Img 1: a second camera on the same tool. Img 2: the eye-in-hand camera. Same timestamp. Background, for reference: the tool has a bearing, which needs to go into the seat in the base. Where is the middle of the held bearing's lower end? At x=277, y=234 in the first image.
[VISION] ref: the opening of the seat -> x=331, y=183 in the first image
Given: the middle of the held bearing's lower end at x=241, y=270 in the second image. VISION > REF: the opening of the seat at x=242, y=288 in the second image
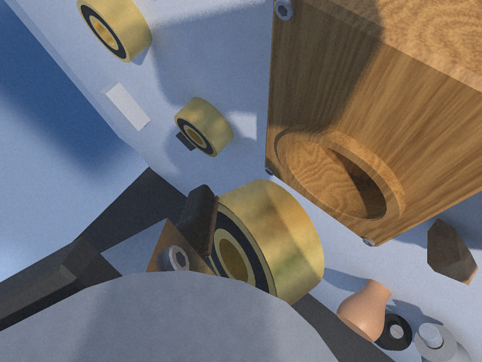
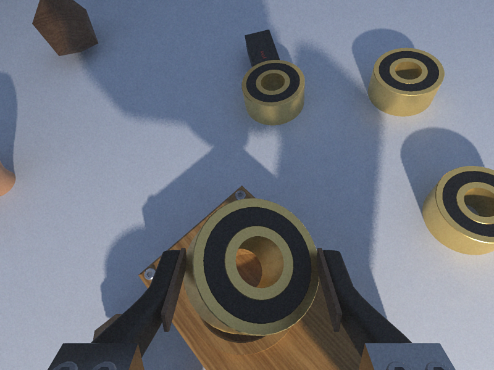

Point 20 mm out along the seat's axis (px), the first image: x=302, y=220
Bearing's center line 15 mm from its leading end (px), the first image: x=245, y=253
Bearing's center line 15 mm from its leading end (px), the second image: x=254, y=264
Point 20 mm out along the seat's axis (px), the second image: x=234, y=279
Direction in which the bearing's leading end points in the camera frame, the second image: [-0.33, 0.38, 0.87]
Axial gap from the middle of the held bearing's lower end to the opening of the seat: 30.9 mm
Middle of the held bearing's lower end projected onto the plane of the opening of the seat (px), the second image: x=251, y=285
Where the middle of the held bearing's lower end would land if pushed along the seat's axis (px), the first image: x=324, y=175
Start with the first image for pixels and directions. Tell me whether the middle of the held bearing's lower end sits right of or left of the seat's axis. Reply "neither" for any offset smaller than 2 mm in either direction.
Left
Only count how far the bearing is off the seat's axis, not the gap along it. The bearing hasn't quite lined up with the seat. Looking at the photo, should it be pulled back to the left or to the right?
It should be pulled back to the right.
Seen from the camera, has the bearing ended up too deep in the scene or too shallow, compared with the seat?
Too shallow
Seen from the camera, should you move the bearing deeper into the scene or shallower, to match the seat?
Deeper
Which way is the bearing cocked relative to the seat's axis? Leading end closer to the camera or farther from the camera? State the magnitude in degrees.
20 degrees farther
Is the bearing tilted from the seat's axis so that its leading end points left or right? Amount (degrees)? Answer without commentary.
18 degrees right
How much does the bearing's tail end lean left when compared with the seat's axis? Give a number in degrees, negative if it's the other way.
18
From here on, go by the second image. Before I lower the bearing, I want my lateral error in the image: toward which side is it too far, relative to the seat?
The right.
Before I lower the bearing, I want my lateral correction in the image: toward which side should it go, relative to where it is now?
The left.
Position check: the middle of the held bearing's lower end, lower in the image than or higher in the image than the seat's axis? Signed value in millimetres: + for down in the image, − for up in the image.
-1.1
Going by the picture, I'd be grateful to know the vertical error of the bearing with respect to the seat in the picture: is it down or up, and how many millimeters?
Up, 1.1 mm
